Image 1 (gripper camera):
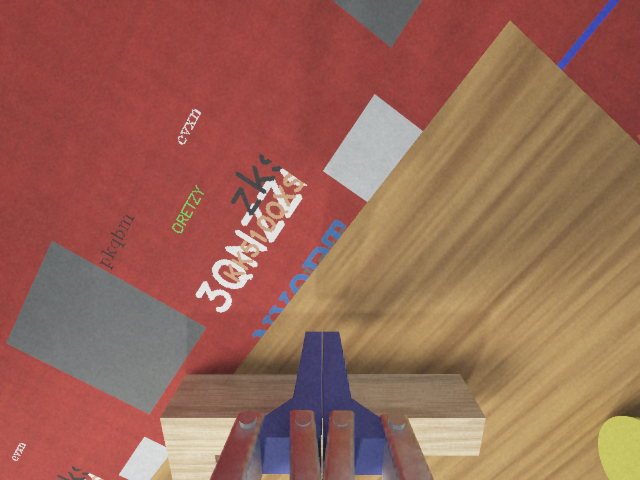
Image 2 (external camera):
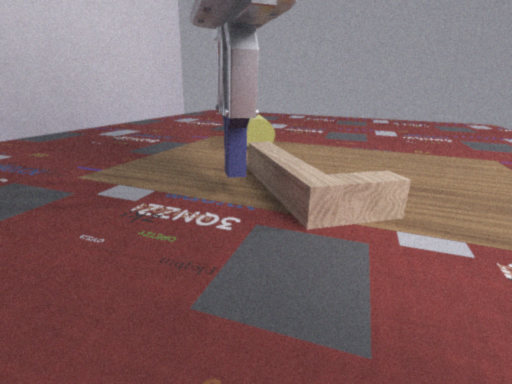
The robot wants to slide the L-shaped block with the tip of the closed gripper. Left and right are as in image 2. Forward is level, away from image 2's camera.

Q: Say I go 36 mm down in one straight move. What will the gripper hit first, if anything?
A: The table
